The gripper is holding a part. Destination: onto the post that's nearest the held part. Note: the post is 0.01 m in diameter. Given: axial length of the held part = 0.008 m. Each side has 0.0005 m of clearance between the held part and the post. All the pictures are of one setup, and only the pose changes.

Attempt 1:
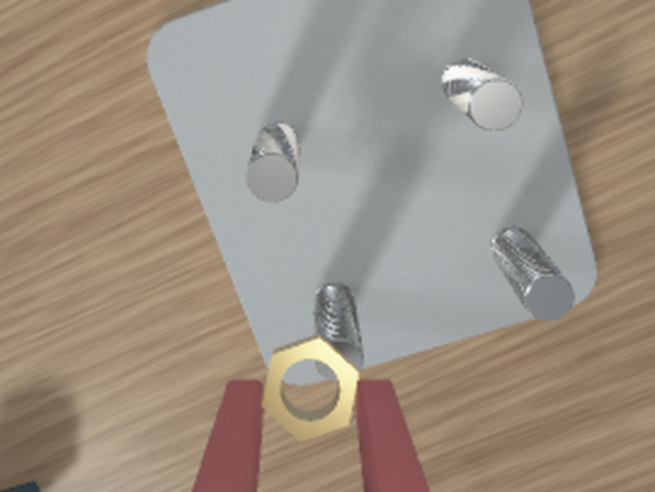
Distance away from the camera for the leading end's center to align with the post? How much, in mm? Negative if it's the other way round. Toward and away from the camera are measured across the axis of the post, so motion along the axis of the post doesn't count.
-1.3

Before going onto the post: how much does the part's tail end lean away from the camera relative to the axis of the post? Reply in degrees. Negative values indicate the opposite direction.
-23

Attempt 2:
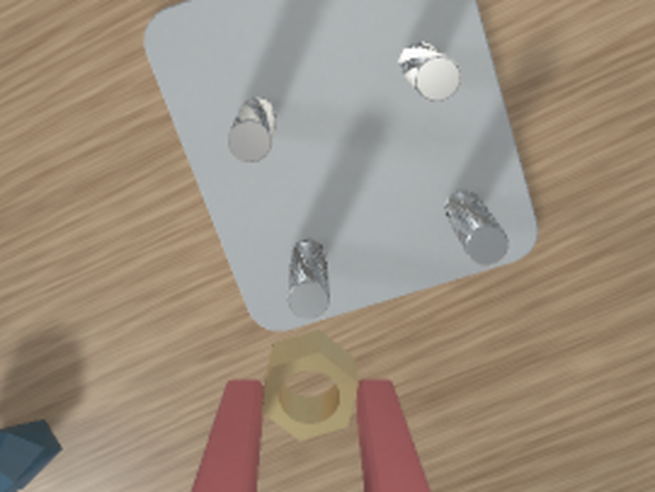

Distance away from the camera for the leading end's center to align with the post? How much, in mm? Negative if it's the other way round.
0.0

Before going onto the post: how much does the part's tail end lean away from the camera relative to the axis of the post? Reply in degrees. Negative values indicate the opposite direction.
0

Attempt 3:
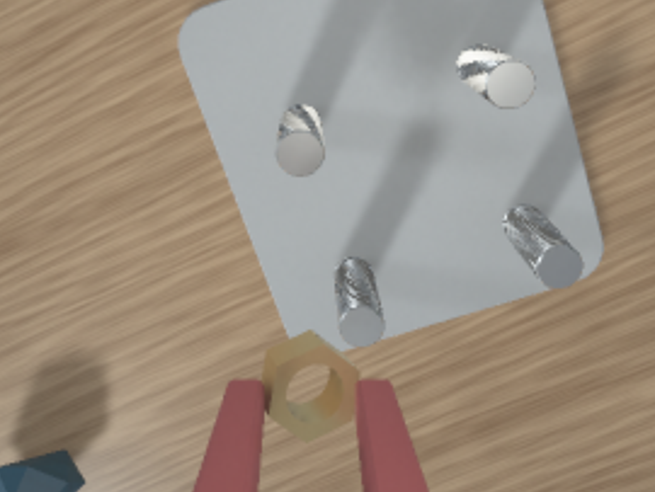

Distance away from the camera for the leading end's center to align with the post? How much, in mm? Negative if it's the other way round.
-1.3

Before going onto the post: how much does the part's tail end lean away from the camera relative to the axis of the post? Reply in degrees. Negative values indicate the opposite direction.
-9

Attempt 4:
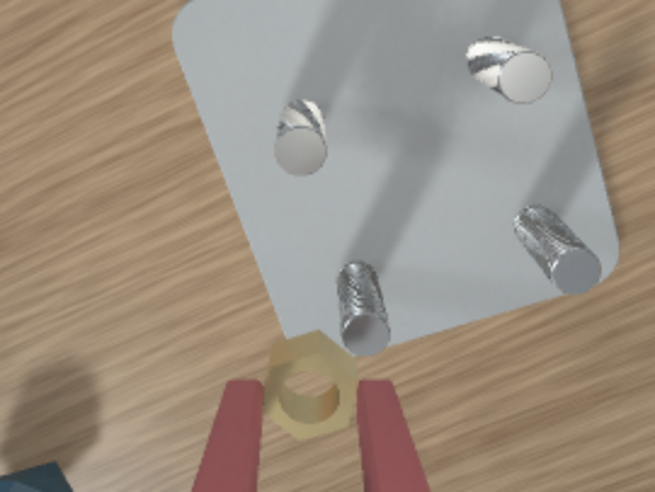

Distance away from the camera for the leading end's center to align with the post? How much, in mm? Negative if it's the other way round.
-2.9

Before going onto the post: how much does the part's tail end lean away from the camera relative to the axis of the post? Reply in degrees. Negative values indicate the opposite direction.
0

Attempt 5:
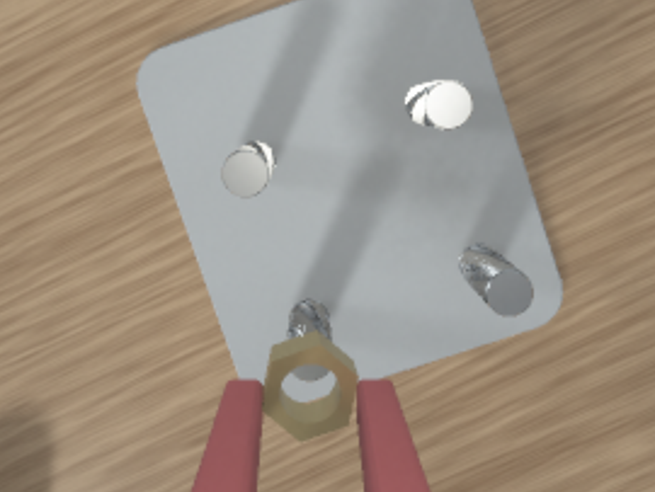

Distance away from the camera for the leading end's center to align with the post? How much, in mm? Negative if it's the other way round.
-0.2

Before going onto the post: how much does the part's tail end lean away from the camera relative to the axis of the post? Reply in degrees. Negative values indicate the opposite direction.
0

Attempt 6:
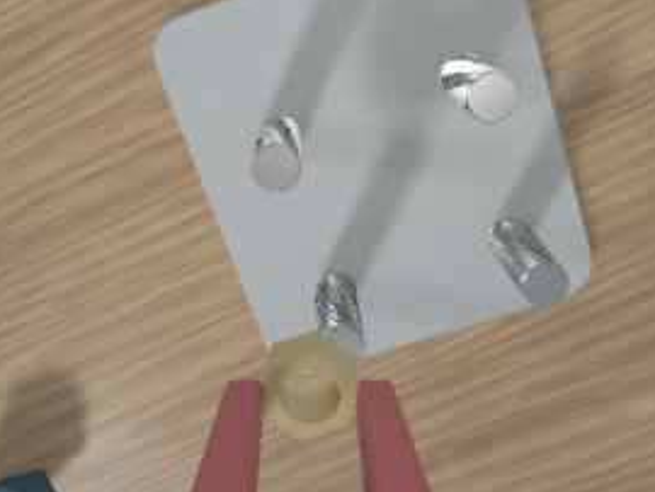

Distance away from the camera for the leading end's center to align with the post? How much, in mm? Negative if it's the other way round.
0.6

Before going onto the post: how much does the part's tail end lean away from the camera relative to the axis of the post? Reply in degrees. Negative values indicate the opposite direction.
1

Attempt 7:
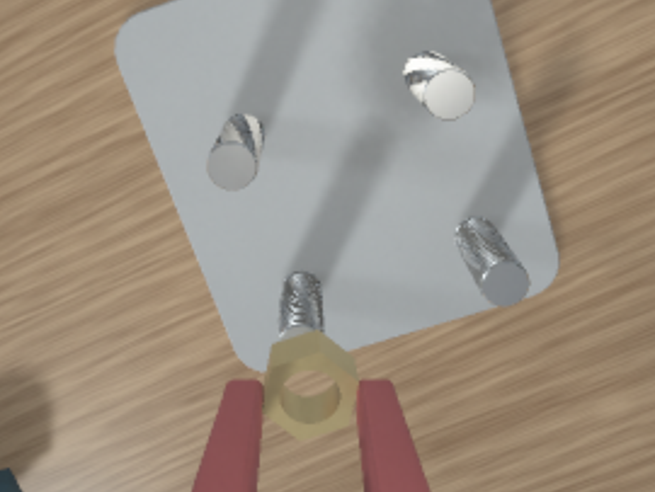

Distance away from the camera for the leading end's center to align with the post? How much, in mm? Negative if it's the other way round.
-0.5

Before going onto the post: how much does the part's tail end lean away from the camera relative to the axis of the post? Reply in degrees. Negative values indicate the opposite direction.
0

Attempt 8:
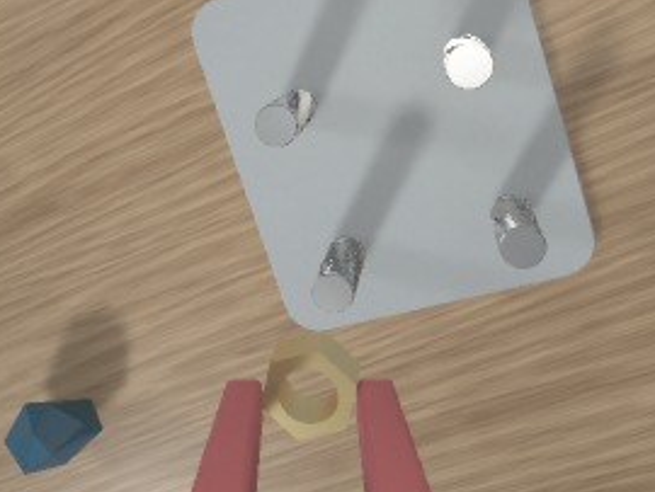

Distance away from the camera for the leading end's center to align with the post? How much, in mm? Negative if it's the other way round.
-4.7
